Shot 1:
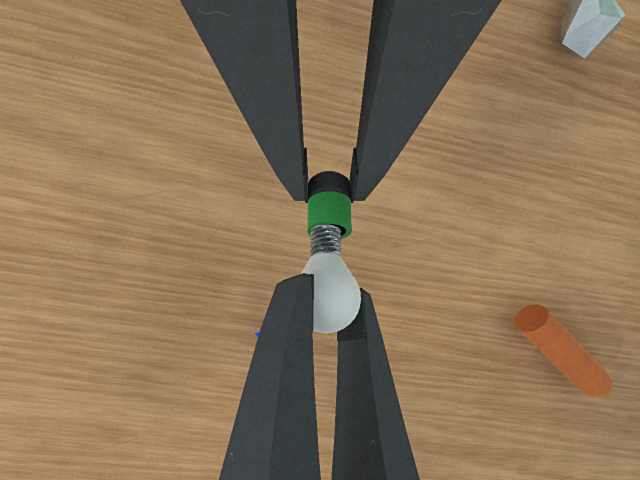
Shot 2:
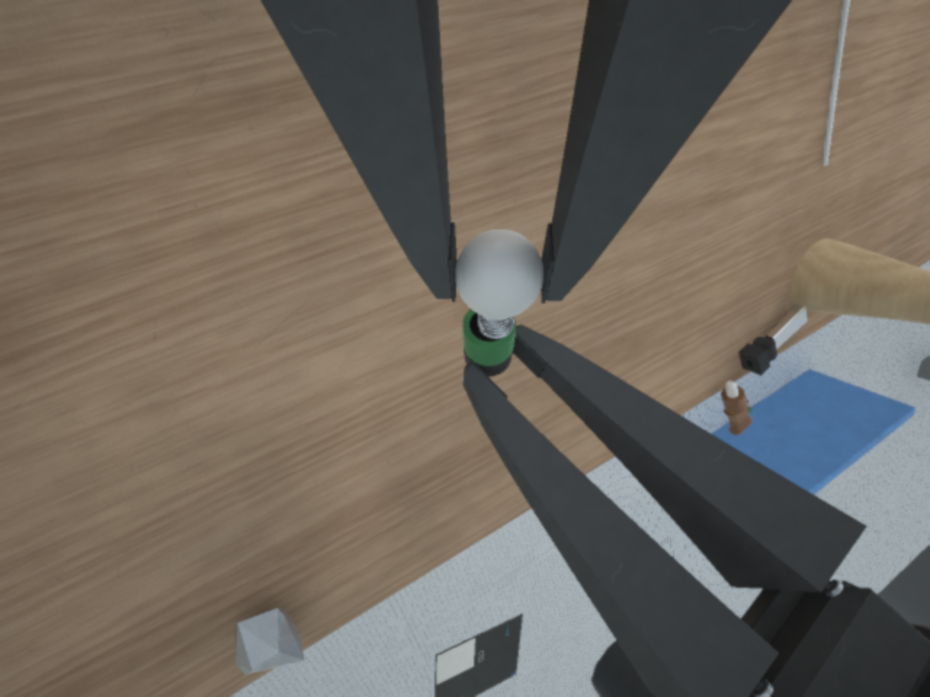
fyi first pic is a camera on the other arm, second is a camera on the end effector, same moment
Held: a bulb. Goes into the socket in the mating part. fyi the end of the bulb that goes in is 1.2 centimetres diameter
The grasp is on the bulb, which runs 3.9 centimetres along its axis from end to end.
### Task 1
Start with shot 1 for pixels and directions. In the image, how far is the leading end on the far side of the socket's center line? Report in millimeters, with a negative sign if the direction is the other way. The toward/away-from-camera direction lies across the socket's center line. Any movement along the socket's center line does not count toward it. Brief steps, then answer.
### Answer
Shot 1: leading end at x=325, y=230, socket at x=329, y=231
Shot 2: leading end at x=496, y=324, socket at x=489, y=324
Let g be the gap along the axis, d the offset away from shot 1's camera, and s the offset to the right in shot 1
s ≈ -1.6 mm
In shot 1 it looks -0.5 mm out along the axis: 0.9 g + 0.43 d = -0.5
In shot 2 it looks 2.2 mm across the axis (right is positive): -0.73 d - 0.69 s = 2.2
Solving: g = 0.2 mm, d = -1.5 mm
So: -1.5

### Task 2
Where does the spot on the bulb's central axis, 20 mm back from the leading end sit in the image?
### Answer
x=326, y=279

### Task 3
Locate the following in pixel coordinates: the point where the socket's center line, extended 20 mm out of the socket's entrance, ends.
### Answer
x=330, y=280

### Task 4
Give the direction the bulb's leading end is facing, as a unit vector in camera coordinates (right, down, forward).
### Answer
[0.00, -0.92, 0.40]

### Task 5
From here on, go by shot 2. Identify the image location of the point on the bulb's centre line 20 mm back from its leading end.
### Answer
x=498, y=288

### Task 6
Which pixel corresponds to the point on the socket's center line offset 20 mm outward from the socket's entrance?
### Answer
x=490, y=289

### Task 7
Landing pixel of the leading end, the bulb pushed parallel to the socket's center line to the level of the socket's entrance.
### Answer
x=495, y=324

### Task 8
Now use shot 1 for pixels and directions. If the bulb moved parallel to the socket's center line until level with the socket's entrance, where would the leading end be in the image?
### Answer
x=325, y=229
